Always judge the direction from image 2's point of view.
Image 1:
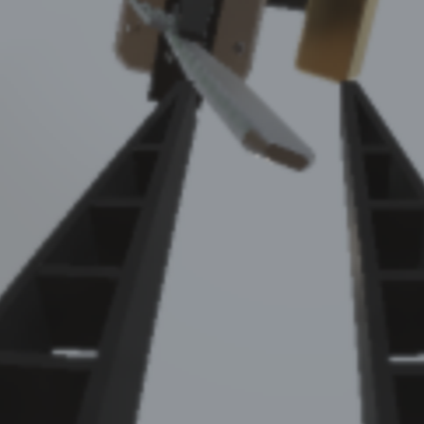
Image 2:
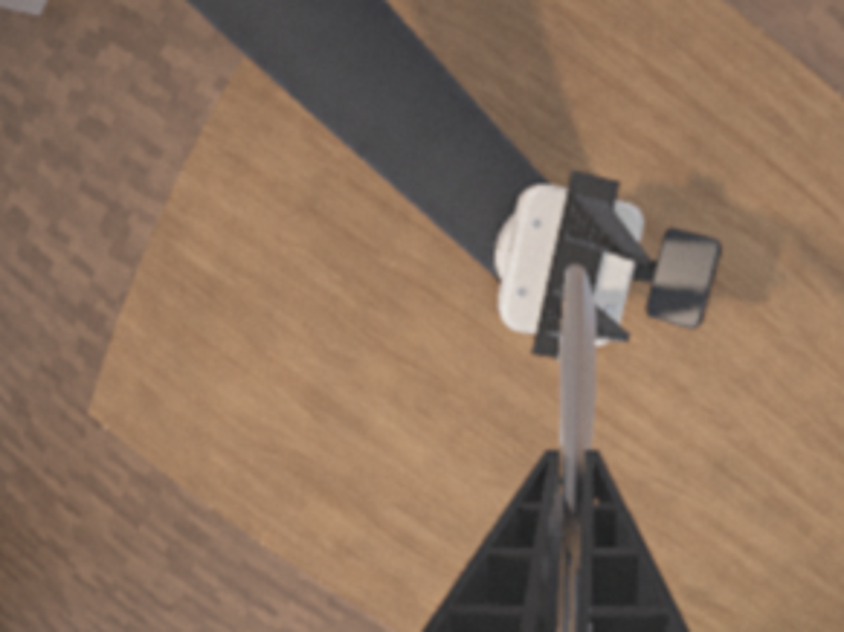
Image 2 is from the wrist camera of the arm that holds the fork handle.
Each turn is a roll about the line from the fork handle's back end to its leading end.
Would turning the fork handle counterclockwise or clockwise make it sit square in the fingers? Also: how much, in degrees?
clockwise, 16°
